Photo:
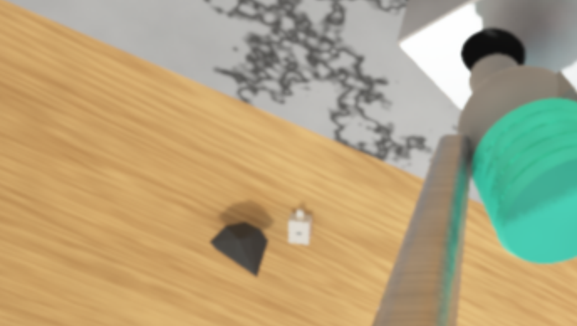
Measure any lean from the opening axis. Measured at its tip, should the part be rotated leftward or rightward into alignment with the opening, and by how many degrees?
Rightward, 20°
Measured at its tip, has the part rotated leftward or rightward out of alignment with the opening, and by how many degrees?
Leftward, 20°
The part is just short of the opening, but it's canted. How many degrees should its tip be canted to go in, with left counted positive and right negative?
-20°
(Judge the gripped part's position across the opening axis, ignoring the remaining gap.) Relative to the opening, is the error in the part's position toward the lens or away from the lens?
Away from the lens
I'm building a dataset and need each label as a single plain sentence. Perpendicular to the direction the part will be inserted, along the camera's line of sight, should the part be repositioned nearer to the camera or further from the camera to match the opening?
It should be repositioned nearer to the camera.
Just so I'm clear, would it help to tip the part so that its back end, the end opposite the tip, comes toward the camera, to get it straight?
No
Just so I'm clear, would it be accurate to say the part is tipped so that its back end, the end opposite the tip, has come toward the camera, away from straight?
Yes
